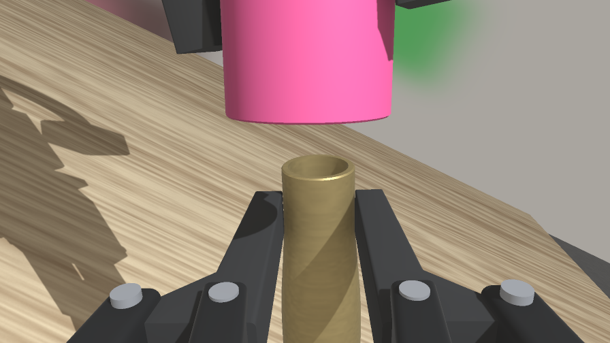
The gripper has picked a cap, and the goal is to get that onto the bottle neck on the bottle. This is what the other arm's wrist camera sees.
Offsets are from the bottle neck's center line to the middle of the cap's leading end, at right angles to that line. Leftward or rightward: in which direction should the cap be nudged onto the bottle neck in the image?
Rightward

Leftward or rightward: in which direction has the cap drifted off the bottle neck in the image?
Leftward

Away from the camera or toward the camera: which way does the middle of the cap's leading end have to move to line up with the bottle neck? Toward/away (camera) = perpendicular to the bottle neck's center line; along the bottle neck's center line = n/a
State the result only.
away

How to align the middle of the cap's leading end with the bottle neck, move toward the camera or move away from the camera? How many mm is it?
38 mm away

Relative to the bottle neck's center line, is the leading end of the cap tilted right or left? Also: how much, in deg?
1° left

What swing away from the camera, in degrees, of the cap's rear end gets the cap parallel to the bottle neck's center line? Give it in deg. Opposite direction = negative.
-7

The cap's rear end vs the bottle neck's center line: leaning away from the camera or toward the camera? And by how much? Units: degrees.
7° away

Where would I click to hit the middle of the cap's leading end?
[308, 114]

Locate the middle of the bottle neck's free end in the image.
[318, 165]

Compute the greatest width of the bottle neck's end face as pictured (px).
74

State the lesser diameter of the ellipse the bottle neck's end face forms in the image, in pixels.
25

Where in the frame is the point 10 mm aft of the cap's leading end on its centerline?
[307, 47]

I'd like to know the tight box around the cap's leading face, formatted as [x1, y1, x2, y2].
[226, 106, 390, 125]

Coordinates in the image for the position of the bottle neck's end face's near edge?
[318, 179]

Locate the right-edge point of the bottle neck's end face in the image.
[354, 164]

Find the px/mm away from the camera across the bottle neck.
1.3

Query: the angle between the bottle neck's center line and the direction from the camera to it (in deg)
70

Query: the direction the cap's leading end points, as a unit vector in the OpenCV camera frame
[0.01, 0.97, 0.24]

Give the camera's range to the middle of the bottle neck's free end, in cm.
11.3 cm

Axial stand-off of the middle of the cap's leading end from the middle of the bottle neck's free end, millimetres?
22 mm

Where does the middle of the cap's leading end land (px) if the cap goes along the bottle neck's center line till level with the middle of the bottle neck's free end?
[311, 239]
